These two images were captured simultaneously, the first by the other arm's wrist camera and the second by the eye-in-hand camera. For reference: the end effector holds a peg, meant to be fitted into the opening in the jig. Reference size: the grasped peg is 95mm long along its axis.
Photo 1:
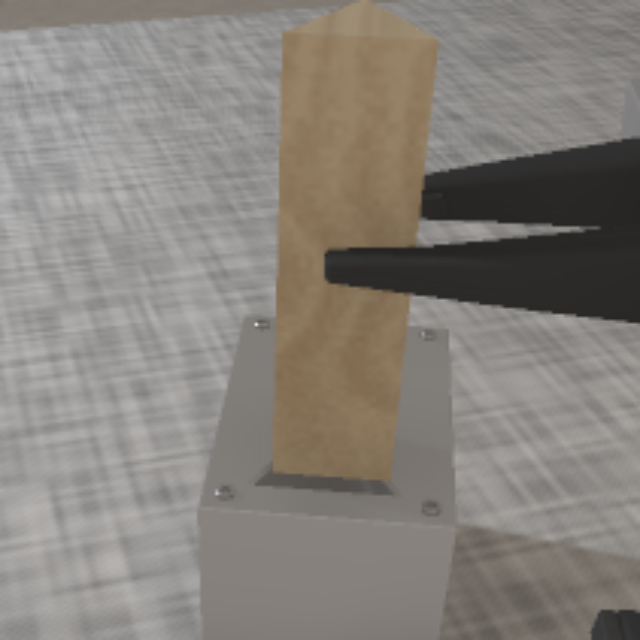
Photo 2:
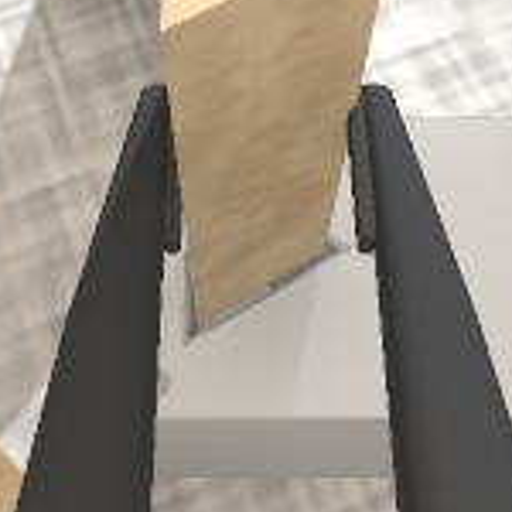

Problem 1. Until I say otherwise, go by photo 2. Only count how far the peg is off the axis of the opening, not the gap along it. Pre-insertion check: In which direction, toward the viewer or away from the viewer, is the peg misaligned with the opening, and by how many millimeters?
Toward the viewer, 1.4 mm
